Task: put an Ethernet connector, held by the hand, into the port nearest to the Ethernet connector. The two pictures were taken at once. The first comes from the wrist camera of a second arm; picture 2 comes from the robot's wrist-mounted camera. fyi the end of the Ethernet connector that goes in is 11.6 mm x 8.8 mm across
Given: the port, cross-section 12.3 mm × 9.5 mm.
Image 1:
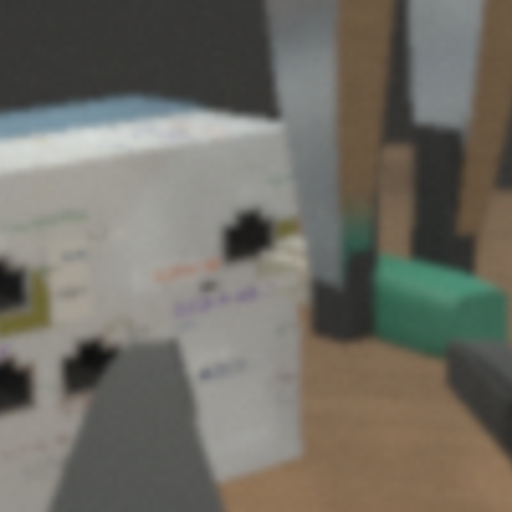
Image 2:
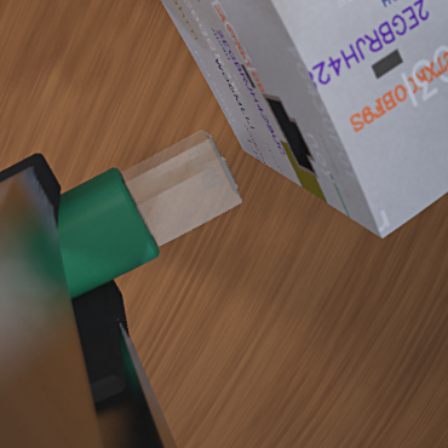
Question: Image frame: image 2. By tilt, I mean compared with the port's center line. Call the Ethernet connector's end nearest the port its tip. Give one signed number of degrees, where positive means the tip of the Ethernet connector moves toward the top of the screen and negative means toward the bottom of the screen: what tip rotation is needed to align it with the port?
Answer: 2
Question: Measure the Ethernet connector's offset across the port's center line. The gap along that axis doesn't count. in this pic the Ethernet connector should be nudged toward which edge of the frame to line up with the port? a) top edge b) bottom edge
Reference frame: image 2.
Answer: b
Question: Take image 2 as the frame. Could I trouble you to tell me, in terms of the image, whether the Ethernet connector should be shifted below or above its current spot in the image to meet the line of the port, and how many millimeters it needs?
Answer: Below, 1.3 mm
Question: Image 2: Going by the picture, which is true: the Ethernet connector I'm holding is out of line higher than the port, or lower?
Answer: higher
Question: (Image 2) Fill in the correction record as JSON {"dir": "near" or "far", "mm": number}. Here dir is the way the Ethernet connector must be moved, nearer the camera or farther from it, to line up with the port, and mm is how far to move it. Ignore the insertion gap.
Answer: {"dir": "near", "mm": 3.1}
